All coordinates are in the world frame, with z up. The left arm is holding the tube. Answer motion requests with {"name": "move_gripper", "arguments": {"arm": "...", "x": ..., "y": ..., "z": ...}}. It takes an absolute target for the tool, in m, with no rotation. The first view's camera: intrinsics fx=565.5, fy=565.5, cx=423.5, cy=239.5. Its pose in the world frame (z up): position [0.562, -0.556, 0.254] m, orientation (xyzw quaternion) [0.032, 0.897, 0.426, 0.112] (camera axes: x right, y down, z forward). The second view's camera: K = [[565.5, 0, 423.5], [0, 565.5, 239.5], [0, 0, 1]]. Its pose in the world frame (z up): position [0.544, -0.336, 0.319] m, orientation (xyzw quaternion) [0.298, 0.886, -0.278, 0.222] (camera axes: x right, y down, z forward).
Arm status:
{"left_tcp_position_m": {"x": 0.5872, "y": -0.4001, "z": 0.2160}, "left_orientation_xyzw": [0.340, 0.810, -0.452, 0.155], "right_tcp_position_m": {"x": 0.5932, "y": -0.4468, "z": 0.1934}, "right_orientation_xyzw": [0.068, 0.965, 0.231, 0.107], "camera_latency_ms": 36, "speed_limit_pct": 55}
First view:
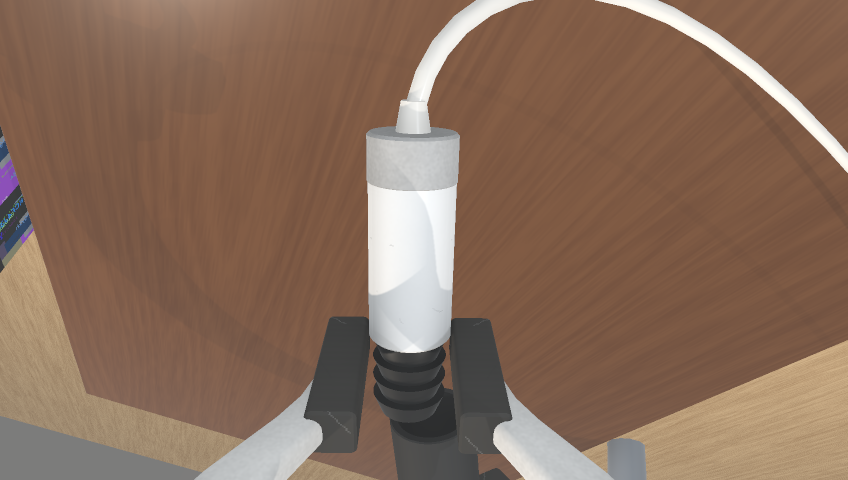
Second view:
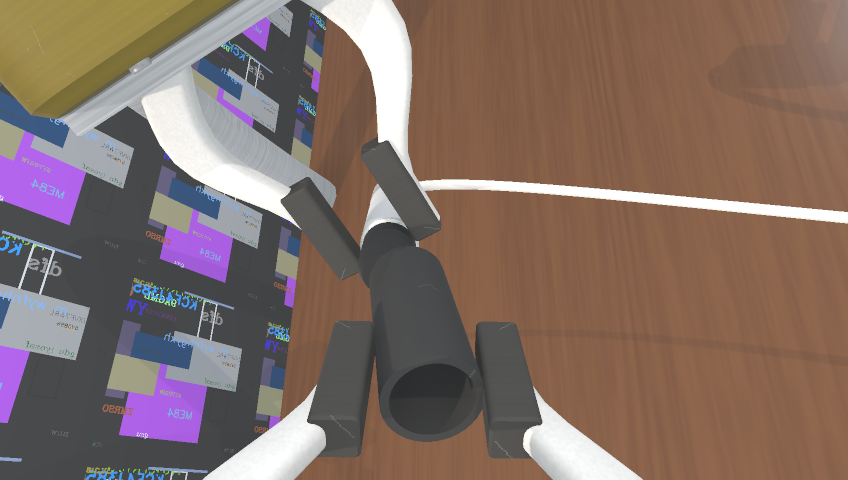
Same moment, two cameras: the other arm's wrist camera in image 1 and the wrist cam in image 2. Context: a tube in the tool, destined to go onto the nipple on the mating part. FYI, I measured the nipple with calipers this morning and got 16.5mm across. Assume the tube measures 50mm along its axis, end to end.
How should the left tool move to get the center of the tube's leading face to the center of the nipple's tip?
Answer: {"name": "move_gripper", "arguments": {"arm": "left", "x": 0.5917, "y": -0.4058, "z": 0.2171}}
